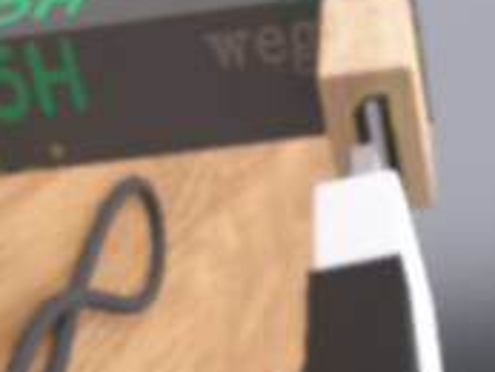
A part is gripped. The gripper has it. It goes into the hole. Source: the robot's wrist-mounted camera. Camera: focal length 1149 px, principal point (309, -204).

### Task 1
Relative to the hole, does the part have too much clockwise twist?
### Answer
No.

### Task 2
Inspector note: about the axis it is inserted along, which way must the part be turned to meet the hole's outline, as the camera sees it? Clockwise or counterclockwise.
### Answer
clockwise

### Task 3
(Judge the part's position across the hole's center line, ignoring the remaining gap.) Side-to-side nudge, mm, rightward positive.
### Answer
1 mm

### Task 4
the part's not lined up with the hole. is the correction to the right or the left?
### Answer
to the right

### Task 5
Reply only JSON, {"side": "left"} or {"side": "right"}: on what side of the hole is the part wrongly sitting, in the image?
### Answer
{"side": "left"}

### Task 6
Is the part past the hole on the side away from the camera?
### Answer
Yes

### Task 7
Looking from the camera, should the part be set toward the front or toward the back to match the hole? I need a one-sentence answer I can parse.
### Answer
It should be set toward the front.
